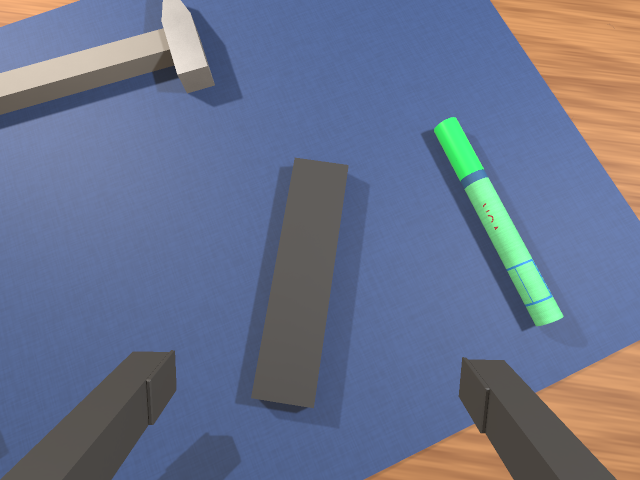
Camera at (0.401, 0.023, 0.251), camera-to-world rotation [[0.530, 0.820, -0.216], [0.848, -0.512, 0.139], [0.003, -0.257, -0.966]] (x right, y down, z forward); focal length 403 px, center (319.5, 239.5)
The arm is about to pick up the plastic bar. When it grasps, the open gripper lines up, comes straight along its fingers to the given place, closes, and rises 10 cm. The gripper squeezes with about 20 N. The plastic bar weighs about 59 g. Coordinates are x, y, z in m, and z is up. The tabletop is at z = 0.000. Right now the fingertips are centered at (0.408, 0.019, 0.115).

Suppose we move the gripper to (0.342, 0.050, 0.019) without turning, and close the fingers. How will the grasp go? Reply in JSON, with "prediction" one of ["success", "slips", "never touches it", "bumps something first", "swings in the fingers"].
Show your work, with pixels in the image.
Open fingertips: (228, 234) and (381, 238)
Their height above the table: 0.019 m
Way in: clear.
Between the pads: nothing. They close 0.004 m short of it.
Answer: {"prediction": "never touches it"}

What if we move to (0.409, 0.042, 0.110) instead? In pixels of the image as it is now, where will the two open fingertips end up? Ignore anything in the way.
(243, 333) and (511, 340)

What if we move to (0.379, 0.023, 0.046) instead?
(204, 306) and (385, 310)

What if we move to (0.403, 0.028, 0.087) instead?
(214, 343) and (446, 349)
